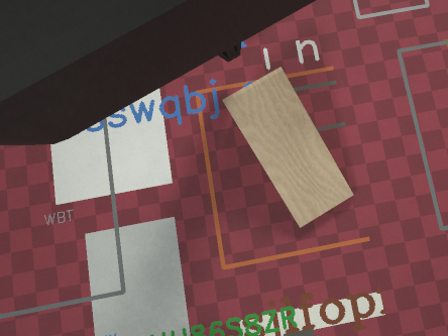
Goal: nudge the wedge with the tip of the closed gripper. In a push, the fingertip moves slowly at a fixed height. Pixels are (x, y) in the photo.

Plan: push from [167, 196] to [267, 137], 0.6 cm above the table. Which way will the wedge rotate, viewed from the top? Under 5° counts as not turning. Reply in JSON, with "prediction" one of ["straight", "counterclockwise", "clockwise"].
{"prediction": "clockwise"}
